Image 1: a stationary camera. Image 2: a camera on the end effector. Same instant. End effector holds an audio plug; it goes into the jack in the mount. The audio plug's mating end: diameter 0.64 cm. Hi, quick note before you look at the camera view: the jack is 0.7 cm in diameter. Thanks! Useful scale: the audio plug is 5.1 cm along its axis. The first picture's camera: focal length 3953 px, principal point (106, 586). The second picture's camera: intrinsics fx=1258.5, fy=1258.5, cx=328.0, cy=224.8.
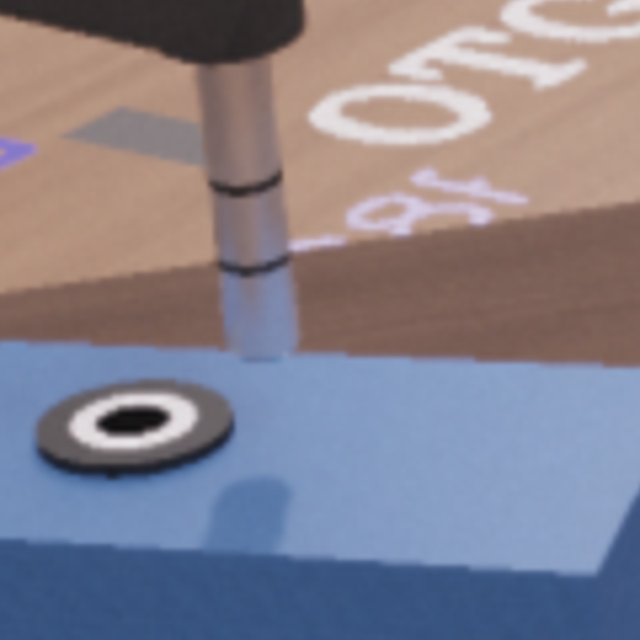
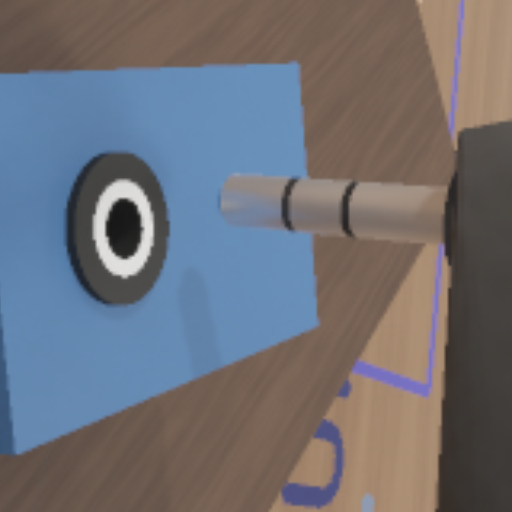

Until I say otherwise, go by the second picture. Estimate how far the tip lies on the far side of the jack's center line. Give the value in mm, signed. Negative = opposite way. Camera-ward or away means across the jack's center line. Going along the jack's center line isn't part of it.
11.8
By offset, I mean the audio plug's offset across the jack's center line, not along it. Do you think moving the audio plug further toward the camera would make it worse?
No
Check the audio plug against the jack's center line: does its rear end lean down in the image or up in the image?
down
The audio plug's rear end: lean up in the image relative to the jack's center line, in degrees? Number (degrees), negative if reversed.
-5
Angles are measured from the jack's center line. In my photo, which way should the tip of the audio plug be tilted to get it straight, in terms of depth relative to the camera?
Away from the camera
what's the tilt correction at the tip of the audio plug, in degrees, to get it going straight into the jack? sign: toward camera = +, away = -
-2°
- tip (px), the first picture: (264, 350)
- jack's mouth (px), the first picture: (133, 421)
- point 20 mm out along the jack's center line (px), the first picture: (108, 207)
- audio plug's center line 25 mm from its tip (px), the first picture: (234, 86)
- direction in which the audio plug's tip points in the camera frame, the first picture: [0.12, 0.84, 0.53]
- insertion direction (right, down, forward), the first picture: [0.11, 0.89, 0.45]
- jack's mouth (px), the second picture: (124, 228)
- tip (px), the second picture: (227, 199)
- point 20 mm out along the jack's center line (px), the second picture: (276, 226)
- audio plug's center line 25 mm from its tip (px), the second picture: (421, 214)
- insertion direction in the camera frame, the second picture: [-0.88, 0.01, 0.47]
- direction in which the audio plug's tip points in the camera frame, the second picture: [-0.90, -0.08, 0.44]
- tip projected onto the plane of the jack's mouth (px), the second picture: (183, 200)
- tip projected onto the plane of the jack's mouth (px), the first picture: (271, 418)
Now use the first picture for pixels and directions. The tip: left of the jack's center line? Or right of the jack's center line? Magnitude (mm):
right, 11.9 mm
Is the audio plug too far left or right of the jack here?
right
